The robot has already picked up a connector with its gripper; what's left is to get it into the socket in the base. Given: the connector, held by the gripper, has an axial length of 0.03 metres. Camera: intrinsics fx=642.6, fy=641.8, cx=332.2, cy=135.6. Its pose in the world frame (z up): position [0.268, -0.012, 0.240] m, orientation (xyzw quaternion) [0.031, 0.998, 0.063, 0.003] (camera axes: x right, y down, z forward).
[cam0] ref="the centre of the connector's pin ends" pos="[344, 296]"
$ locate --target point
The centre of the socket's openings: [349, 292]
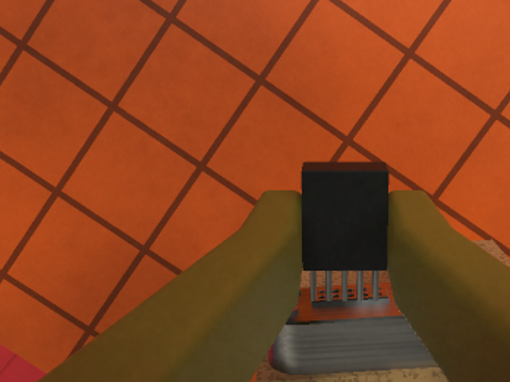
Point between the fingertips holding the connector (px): [344, 227]
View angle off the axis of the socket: 69°
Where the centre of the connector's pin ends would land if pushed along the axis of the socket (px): [345, 316]
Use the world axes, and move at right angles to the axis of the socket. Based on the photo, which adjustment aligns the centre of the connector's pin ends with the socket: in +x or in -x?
-x
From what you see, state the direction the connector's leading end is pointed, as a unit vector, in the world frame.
[0.06, 0.99, -0.08]
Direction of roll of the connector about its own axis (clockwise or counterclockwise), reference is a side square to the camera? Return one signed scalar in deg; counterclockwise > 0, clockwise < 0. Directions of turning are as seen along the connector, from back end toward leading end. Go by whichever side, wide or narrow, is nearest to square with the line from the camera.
1
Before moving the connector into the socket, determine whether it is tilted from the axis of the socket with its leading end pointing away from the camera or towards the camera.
Away
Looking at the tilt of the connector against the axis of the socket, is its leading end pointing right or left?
Left
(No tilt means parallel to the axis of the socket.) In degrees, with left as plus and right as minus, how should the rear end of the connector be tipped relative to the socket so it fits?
+4°
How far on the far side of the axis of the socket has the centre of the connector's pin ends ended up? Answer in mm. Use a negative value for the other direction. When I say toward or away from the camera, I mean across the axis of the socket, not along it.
-14.8
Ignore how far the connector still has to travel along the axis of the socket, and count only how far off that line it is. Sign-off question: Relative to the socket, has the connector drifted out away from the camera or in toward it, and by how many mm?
In toward the camera, 14.8 mm
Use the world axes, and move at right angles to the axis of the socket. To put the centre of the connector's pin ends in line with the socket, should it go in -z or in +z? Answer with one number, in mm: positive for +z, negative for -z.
-14.8
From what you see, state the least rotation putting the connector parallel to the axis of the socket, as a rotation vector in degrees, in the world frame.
[4, 0, 4]
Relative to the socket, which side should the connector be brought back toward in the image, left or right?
Right
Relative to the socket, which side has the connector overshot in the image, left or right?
Left
